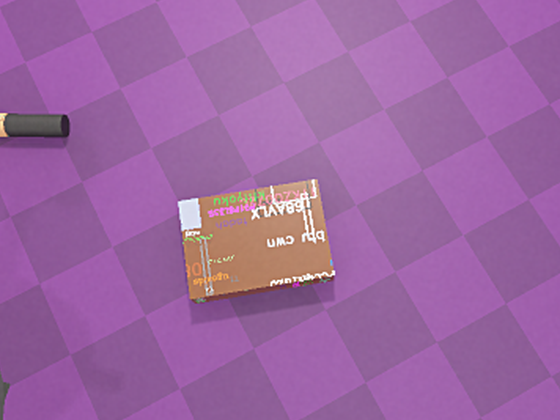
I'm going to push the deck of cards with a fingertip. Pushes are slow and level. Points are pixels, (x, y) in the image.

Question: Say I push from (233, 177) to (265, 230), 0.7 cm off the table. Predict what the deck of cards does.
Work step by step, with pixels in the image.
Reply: In the image, it goes mostly down.
The center of mass is at (256, 241).
The push's line passes right of the center of mass.
Pushing down, right of the center of mass, turns it clockwise.
Answer: It slides, and turns clockwise by about 25° (seen from above).
